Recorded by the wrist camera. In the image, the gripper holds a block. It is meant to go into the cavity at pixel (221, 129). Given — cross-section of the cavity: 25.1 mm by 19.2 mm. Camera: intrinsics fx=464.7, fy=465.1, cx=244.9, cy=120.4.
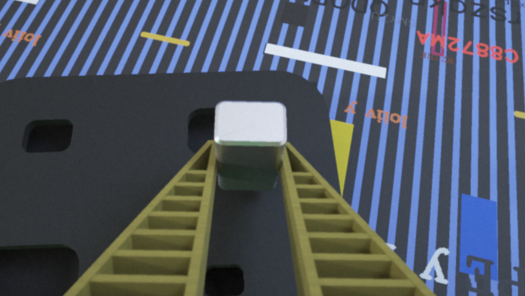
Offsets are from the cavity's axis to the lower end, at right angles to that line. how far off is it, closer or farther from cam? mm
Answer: closer, 20 mm

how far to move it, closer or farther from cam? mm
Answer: farther, 20 mm

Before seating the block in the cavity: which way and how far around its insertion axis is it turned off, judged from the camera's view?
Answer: clockwise 3°

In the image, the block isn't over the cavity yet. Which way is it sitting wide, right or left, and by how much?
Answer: Right, 9 mm

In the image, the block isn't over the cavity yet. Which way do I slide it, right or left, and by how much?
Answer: Left, 9 mm

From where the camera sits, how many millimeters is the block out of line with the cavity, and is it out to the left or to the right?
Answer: 9 mm, to the right

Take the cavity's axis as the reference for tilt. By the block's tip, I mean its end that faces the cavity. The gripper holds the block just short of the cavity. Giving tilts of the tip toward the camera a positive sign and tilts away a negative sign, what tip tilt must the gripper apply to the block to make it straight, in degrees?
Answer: +2°
